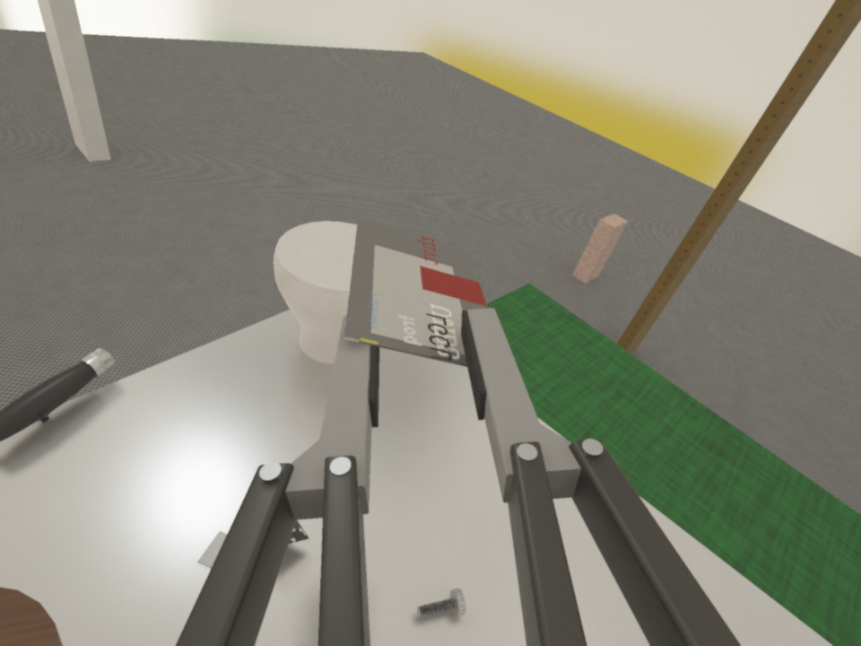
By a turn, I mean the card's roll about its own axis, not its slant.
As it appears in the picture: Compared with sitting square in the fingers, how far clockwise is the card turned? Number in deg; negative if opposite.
+21
